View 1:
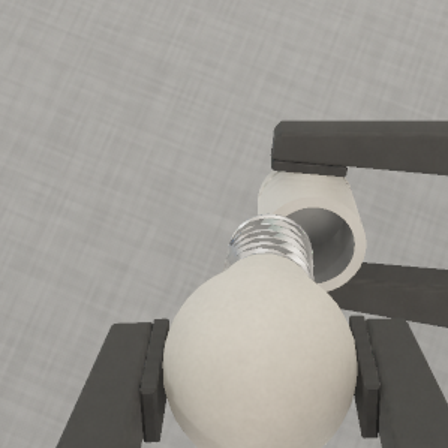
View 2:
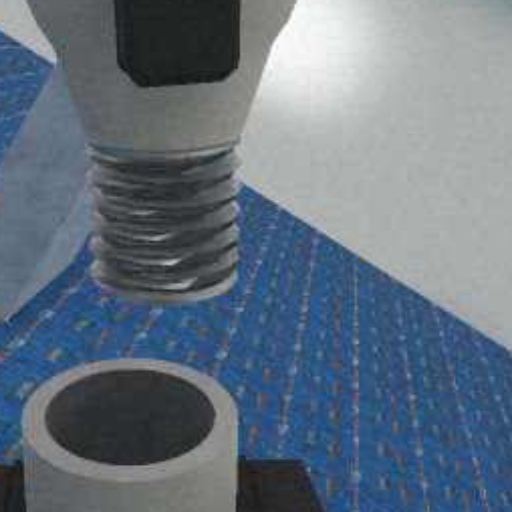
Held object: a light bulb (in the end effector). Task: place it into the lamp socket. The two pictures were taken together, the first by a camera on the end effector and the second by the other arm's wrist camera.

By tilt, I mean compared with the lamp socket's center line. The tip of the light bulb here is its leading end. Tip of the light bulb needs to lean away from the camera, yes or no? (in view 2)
Yes
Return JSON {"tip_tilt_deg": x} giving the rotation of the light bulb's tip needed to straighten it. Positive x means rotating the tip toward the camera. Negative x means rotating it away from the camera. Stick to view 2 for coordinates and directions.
{"tip_tilt_deg": -4}
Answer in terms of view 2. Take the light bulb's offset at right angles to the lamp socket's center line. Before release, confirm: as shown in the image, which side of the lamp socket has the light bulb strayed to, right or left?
Right
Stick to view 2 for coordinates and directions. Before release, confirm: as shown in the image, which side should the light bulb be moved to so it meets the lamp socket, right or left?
Left
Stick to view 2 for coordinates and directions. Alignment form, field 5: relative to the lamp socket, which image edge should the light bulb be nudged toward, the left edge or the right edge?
Left edge
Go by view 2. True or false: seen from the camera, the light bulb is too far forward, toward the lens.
False
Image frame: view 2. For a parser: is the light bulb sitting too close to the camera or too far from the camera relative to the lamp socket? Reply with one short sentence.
It is too far from the camera.
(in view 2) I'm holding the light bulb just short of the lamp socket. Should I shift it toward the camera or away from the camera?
I should shift it toward the camera.
